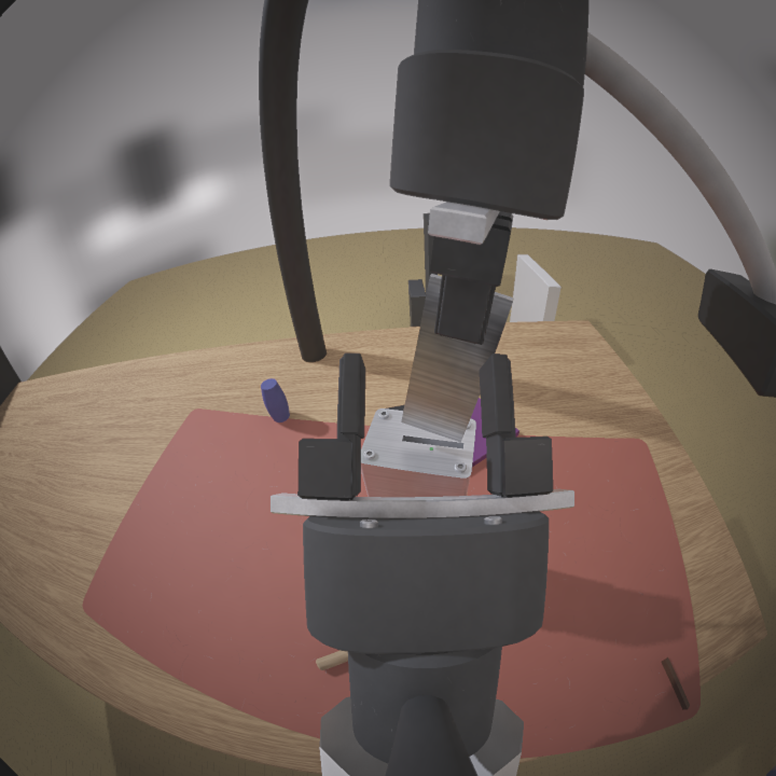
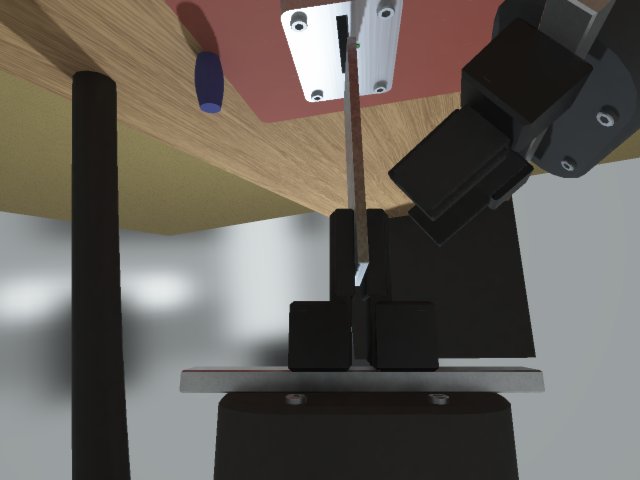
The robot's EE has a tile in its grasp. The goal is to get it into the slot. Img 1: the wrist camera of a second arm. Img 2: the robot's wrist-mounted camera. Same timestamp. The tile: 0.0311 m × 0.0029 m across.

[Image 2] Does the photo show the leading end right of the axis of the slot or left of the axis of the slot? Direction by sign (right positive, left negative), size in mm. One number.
0.8
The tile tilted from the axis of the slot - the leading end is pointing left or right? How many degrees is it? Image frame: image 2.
right, 2 deg
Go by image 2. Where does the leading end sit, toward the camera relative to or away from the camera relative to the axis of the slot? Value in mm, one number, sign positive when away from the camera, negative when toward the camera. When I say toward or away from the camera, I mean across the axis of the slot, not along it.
0.6
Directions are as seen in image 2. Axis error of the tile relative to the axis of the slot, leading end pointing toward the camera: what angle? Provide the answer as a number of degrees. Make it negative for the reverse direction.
-11
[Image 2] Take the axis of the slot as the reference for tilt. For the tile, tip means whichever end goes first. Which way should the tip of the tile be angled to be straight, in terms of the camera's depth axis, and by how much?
Toward the camera, 11°
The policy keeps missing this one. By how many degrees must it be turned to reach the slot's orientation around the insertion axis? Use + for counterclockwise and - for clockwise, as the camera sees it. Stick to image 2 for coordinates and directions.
6°
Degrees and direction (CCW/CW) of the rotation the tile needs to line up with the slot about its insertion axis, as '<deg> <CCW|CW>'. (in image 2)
6 CCW
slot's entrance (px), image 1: (432, 442)
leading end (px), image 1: (431, 430)
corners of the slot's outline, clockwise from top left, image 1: (403, 435), (463, 442), (463, 448), (401, 441)
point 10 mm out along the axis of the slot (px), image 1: (433, 429)
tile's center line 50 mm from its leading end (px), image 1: (455, 347)
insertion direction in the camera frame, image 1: [0.06, 0.75, 0.65]
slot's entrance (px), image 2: (344, 47)
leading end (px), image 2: (349, 72)
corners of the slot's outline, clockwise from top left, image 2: (335, 16), (347, 14), (351, 72), (341, 73)
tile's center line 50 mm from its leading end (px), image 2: (355, 195)
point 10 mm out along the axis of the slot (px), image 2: (346, 72)
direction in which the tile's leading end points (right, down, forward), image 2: [-0.02, -0.95, 0.30]
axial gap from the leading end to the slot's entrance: 9.7 mm
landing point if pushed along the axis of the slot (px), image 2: (346, 48)
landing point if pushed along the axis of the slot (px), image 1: (431, 443)
